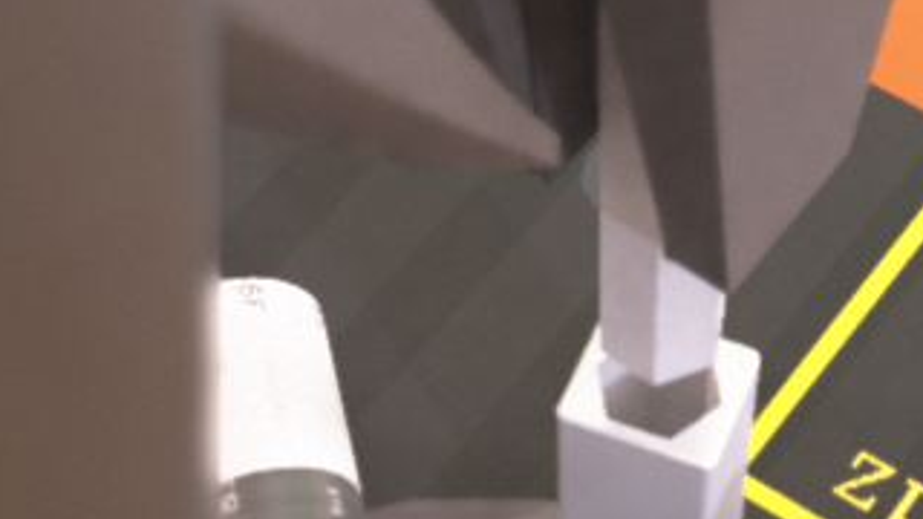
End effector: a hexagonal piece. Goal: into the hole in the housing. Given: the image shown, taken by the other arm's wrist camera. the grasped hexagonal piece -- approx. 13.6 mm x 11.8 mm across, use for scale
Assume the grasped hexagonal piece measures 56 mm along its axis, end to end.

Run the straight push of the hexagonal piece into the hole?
Not yet. Roll the hexagonal piece 15.7 degrees counterclockwise, as seen from its upper end. Then guide it straight in.

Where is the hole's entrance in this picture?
(658, 381)

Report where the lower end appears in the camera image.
(661, 334)

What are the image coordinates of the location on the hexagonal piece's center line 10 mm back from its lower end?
(663, 278)

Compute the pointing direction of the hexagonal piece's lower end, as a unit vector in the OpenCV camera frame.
[-0.01, 0.55, 0.83]

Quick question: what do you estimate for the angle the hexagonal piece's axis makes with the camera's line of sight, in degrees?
33.7 degrees

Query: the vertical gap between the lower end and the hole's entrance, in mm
9.1 mm

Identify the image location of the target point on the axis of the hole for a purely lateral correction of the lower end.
(660, 333)

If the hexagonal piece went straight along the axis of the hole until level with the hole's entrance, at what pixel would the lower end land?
(659, 382)
